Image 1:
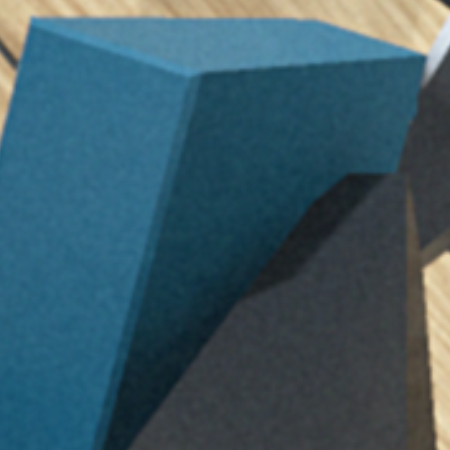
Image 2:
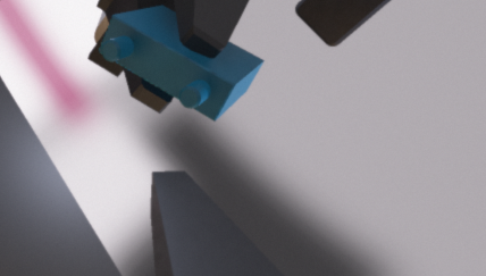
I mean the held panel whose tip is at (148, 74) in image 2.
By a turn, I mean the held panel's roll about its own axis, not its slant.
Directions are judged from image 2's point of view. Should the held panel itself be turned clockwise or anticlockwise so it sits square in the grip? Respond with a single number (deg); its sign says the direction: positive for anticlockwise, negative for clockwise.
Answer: -17
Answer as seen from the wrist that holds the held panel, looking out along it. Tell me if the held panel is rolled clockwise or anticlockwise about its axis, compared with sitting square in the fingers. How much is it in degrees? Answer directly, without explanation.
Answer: 17° clockwise
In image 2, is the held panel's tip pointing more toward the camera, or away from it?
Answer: toward
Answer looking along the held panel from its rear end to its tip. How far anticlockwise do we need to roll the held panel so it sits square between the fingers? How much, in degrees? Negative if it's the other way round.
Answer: 17
